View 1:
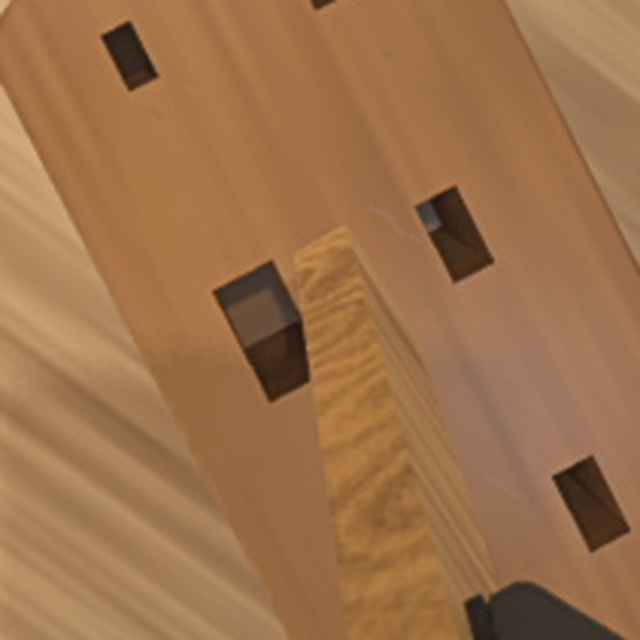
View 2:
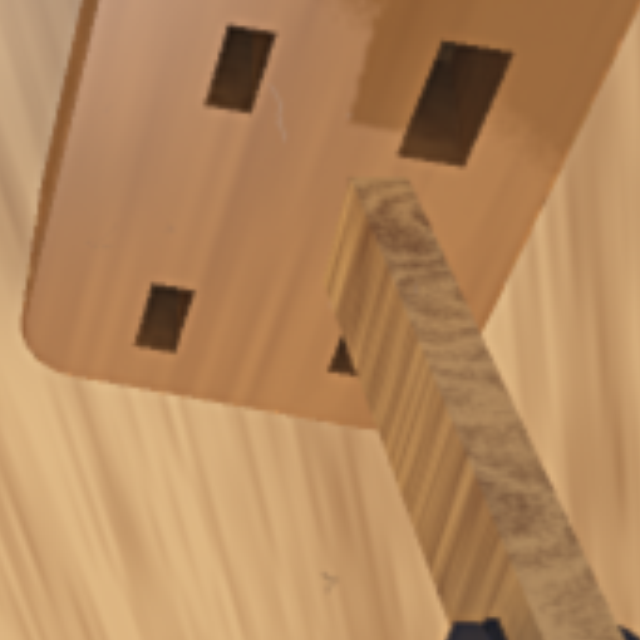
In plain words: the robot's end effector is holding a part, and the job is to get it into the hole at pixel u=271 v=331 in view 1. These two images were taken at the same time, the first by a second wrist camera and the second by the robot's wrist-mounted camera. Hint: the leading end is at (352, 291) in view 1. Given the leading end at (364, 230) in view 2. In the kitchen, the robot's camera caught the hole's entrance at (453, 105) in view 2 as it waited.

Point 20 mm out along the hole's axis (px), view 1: (311, 405)
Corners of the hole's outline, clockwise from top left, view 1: (211, 290), (272, 259), (330, 371), (269, 403)
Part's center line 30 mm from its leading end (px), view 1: (404, 501)
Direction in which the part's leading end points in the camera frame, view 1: [0.04, -0.14, 0.99]
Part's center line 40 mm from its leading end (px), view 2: (509, 582)
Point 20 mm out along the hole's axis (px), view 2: (474, 250)
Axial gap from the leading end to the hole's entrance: 14.0 mm
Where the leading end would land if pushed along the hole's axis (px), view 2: (357, 133)
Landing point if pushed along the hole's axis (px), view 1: (319, 253)
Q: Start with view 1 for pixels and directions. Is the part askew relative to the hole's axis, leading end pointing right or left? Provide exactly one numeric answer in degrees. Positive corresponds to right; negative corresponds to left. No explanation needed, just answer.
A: +6
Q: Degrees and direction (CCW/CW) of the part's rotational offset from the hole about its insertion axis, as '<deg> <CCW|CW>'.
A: 5 CCW
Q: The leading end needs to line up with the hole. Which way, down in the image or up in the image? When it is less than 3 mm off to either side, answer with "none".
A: Down
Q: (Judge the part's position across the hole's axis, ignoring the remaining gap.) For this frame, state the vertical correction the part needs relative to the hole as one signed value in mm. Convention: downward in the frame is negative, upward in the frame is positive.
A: -6.4 mm
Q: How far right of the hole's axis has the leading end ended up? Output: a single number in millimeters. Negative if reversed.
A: +4.1
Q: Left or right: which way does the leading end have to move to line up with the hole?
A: Left
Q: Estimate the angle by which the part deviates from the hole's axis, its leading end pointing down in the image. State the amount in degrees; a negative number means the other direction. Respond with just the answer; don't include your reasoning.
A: -8
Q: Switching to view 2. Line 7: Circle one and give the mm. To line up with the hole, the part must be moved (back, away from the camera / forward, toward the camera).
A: Forward, toward the camera, 0.9 mm
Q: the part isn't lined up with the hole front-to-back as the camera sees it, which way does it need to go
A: forward, toward the camera
